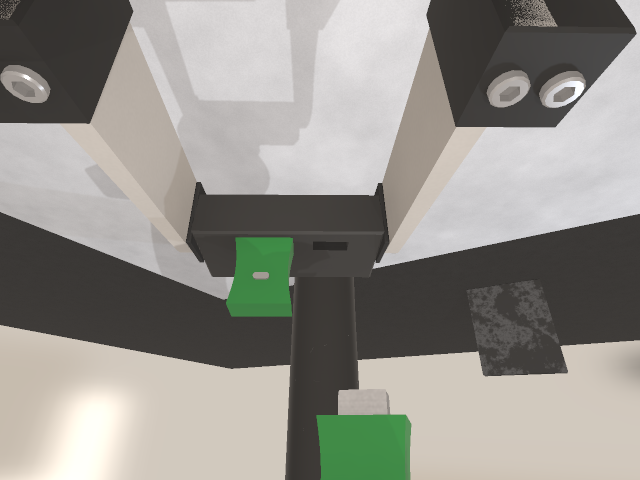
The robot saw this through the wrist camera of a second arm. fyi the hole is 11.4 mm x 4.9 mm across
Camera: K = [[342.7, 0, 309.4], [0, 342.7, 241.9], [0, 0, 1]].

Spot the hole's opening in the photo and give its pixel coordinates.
(330, 246)
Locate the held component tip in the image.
(363, 391)
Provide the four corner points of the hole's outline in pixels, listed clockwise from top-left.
(313, 241), (348, 241), (347, 250), (312, 250)
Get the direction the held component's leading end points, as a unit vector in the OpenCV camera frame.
[0.06, -0.80, 0.60]
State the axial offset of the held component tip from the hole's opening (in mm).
47.1
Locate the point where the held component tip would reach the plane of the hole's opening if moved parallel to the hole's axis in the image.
(348, 222)
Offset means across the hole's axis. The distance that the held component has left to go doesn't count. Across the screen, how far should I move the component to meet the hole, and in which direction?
6.1 mm to the left
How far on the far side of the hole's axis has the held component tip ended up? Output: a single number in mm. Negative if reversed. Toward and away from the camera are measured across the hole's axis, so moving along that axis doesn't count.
-11.8
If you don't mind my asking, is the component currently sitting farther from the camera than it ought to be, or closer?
closer
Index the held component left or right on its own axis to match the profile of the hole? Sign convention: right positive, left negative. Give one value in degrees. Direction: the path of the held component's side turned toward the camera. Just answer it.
20.2
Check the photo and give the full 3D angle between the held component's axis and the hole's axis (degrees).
4.3
